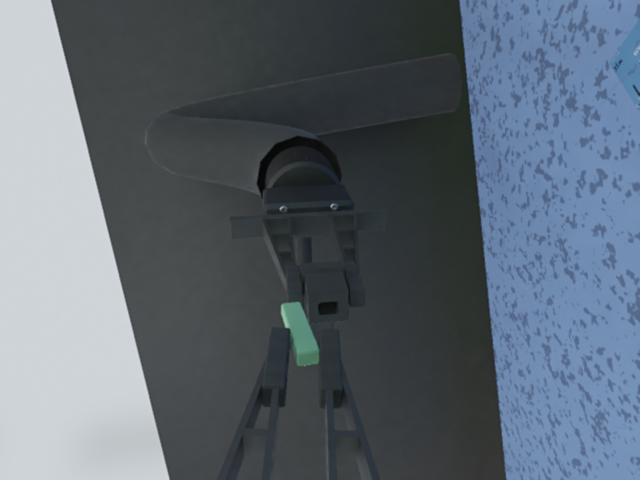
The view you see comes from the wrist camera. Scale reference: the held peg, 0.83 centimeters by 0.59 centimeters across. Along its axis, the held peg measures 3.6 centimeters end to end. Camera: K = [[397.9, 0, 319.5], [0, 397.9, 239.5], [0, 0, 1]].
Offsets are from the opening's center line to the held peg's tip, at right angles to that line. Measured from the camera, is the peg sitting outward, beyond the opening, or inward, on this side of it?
Inward

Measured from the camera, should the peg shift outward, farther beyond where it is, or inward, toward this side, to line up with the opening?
Outward

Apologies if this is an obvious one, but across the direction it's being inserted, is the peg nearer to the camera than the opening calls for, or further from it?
nearer

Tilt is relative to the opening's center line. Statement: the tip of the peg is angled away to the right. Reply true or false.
false

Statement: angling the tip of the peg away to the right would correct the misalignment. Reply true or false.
true

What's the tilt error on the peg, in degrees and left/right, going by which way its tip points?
8.6° left

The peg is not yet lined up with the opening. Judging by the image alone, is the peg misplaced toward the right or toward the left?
Toward the left

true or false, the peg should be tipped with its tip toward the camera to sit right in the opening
true
